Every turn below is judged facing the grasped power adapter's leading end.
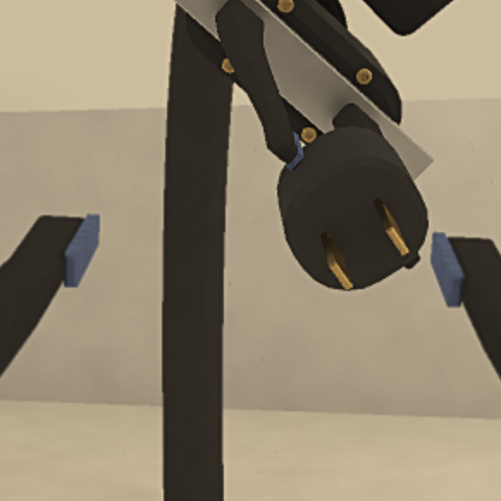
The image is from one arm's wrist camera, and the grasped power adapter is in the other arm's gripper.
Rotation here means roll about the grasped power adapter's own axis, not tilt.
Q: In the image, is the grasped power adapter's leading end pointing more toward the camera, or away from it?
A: Toward
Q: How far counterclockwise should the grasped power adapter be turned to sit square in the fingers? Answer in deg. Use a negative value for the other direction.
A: 14
